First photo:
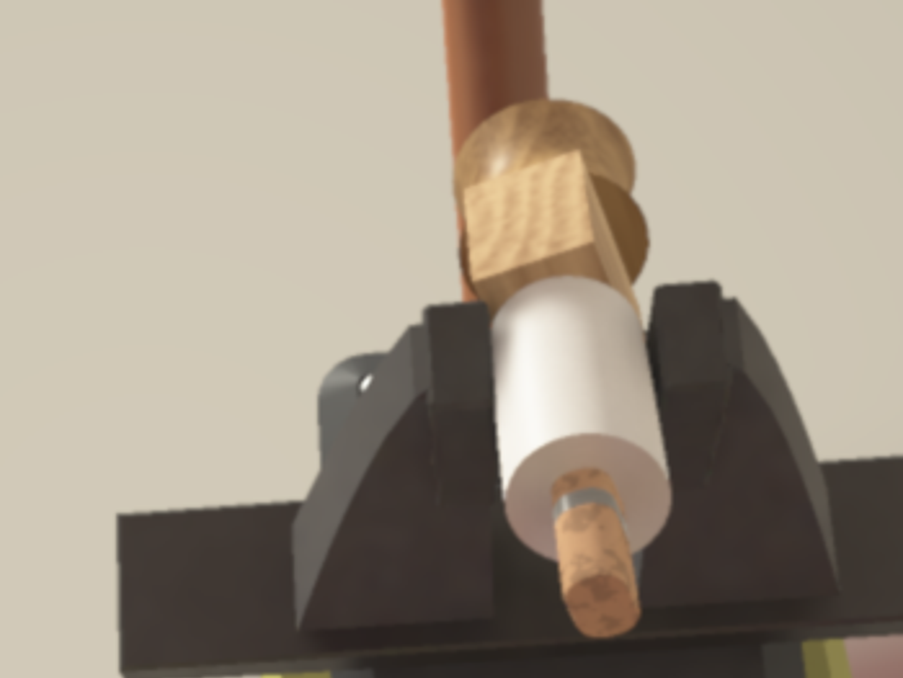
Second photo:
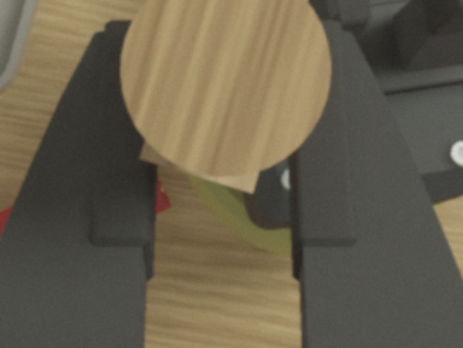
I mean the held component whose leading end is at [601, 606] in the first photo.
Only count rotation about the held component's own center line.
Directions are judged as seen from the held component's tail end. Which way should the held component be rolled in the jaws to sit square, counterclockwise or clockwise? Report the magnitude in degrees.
17° counterclockwise

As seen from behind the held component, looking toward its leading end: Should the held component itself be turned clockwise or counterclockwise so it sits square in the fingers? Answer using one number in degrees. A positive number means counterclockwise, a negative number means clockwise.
17

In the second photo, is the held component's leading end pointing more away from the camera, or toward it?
away

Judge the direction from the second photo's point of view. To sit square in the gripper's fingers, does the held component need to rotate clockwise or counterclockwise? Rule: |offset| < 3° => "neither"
counterclockwise

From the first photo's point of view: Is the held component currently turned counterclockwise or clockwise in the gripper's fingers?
counterclockwise
